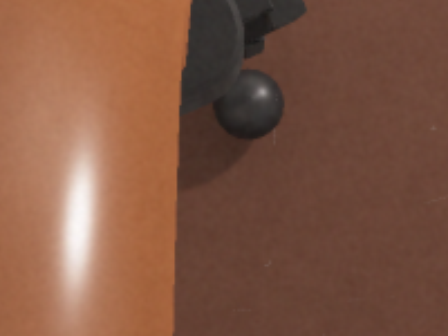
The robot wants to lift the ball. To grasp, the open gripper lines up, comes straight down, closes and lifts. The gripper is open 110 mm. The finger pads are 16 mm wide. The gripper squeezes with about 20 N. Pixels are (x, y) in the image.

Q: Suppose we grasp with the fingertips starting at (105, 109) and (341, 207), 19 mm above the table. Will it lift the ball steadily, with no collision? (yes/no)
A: no
